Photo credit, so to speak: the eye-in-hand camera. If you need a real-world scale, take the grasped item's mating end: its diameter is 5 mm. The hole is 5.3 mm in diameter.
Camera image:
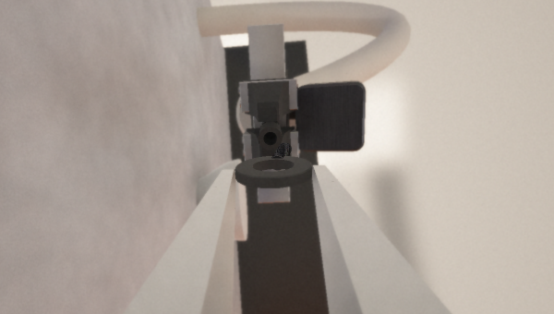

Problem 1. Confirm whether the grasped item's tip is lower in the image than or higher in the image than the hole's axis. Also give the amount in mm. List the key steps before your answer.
Tip at [285, 149], hole at [270, 138]
Gap along the axis ≈ 9.1 mm
Pushed straight in, it lands at [284, 143]
Its miss has a component of 4.8 px down in the image
Scale that way ≈ 2.5 px/mm
Offset = 4.8 / 2.5 = 1.9 mm
So: lower, 1.9 mm
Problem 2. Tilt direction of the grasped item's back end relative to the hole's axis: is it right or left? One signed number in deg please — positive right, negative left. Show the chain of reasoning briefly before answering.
Tip at [285, 149]
30 mm back along its center line: [271, 174]
If it were straight, that would be at [290, 175]
The difference has a component of 19.4 px left
At about 3.7 px/mm, that's 19.4 / 3.7 = 5.2 mm
Its back end leans asin(5.2 / 30) = 10° that way, so its tip points right
So: -10
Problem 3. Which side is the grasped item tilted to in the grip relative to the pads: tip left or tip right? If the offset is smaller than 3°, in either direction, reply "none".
right
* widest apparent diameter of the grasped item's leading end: 13 px
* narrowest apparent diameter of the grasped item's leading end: 13 px
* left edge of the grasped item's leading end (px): [278, 148]
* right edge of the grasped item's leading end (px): [291, 149]
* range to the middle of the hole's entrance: 11.9 cm
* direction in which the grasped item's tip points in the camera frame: [0.20, -0.30, 0.93]
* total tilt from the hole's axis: 10°
